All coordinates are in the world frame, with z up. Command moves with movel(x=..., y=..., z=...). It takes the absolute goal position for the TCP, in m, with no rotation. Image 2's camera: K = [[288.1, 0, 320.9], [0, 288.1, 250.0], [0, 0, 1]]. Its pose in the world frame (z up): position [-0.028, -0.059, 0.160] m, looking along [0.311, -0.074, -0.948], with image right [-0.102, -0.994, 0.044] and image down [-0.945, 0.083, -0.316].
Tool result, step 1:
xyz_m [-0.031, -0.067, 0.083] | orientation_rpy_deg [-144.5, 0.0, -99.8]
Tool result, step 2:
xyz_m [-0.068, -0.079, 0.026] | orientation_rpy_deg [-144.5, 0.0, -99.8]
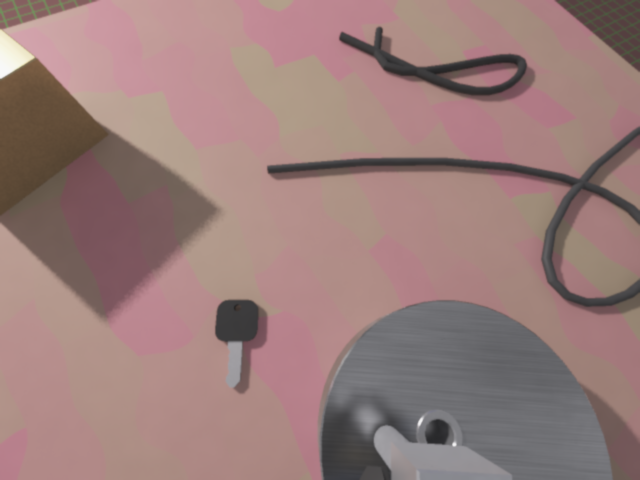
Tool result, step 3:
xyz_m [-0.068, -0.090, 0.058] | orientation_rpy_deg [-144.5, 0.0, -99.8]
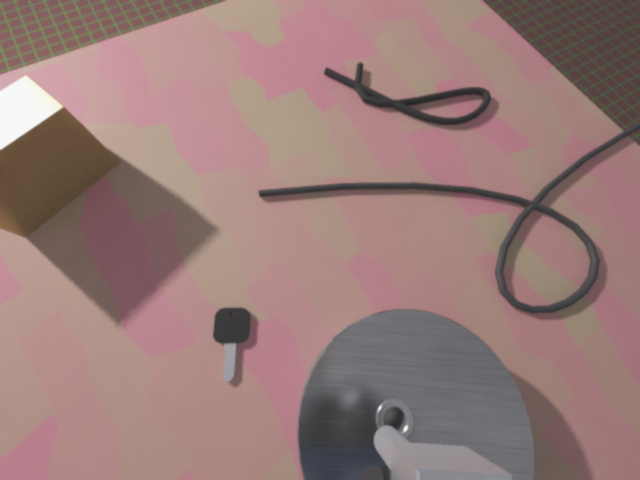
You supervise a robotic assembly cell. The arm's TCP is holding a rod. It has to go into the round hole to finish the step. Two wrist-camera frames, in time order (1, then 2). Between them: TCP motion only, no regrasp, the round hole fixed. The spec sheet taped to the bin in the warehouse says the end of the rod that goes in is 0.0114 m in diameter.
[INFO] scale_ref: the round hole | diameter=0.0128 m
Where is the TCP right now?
[-0.068, -0.090, 0.058]
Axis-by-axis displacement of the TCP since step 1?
[-0.037, -0.023, -0.025]
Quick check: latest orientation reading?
[-144.5, 0.0, -99.8]
